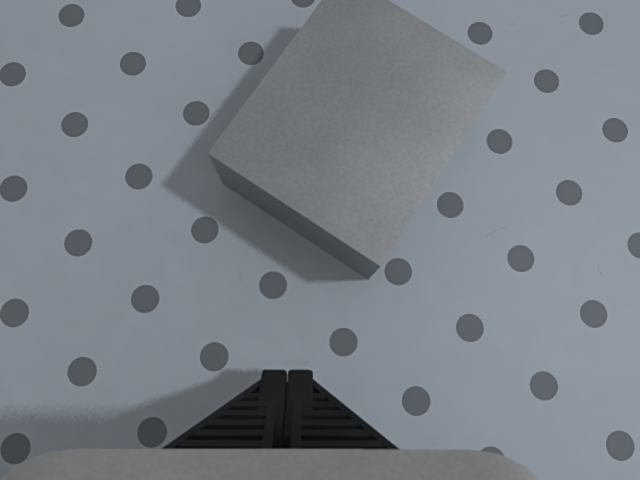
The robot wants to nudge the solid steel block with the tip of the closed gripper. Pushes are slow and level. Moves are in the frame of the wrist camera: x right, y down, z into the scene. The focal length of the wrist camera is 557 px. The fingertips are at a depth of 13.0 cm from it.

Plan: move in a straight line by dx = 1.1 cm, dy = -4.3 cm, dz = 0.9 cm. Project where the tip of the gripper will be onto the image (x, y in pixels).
(333, 201)

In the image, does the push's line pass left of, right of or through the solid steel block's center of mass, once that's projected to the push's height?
Through it

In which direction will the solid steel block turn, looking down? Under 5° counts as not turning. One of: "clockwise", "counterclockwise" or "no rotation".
no rotation
